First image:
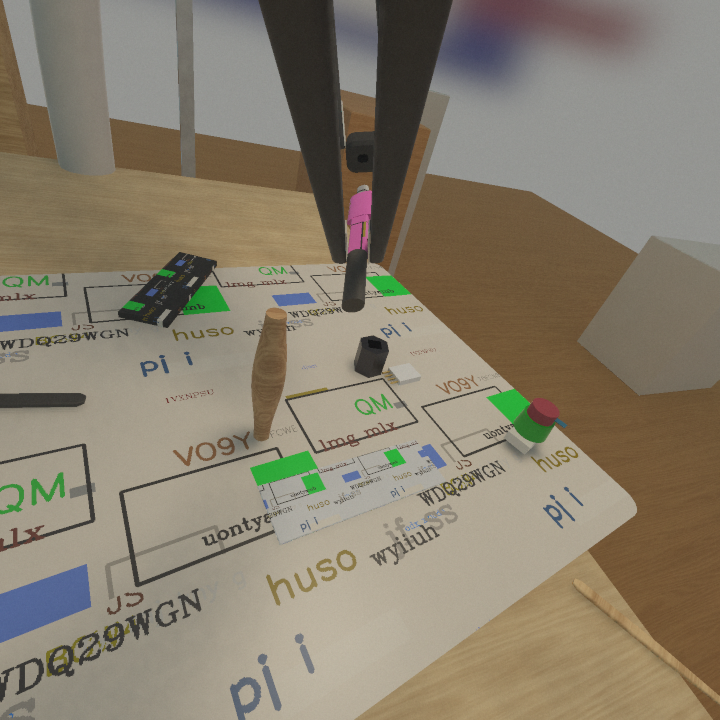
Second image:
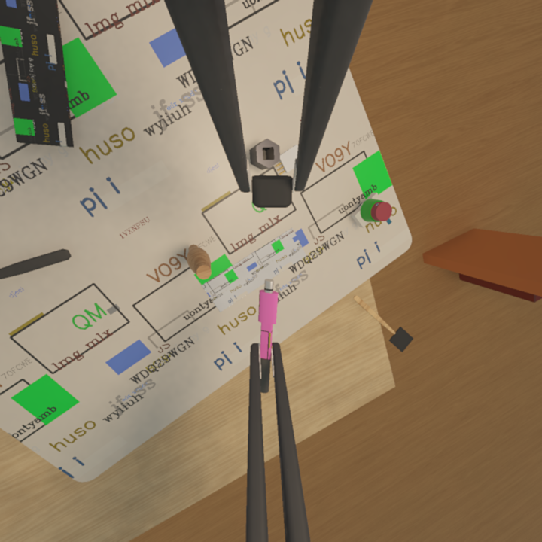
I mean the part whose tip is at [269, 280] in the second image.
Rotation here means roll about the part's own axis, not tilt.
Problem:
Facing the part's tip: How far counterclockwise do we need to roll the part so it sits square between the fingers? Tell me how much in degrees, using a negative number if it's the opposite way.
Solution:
18.2
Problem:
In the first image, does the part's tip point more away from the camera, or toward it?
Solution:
Away
